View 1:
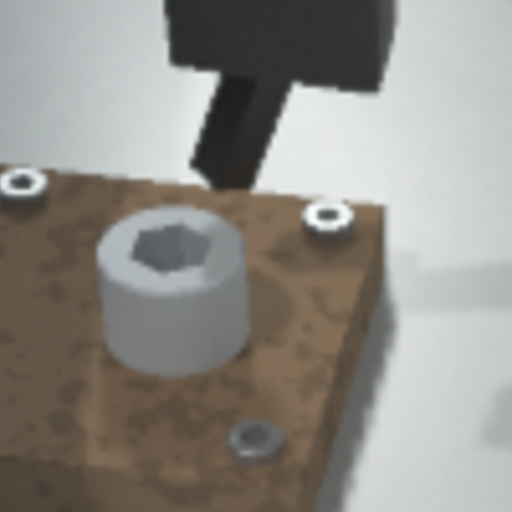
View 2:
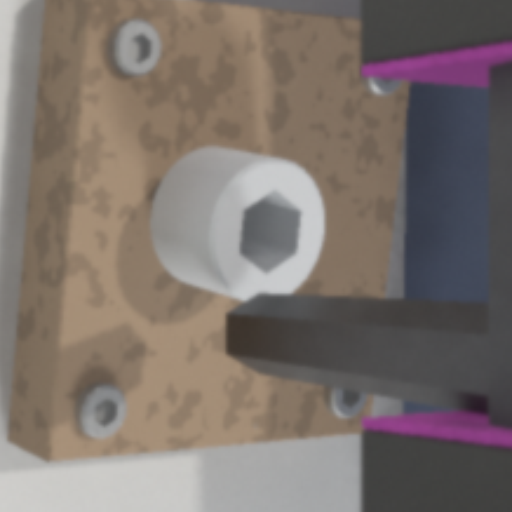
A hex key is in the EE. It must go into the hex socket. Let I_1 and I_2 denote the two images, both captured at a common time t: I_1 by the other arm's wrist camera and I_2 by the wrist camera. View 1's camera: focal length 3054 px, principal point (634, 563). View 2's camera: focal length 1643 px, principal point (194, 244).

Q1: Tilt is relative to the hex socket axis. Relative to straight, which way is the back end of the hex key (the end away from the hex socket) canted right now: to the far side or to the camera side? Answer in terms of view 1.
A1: Camera side

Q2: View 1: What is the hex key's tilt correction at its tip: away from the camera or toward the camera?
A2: The tip needs 15° toward the camera.

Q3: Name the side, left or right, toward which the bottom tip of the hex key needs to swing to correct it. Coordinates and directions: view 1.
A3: right

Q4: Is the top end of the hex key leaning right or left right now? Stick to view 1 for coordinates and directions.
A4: Right

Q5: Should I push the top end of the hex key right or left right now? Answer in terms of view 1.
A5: Left

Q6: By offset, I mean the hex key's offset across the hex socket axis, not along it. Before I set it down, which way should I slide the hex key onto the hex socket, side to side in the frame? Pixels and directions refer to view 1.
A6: Left

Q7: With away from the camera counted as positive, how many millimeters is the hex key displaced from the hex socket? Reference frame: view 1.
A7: 8.4 mm

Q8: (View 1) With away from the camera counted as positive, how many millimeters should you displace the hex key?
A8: -8.4 mm
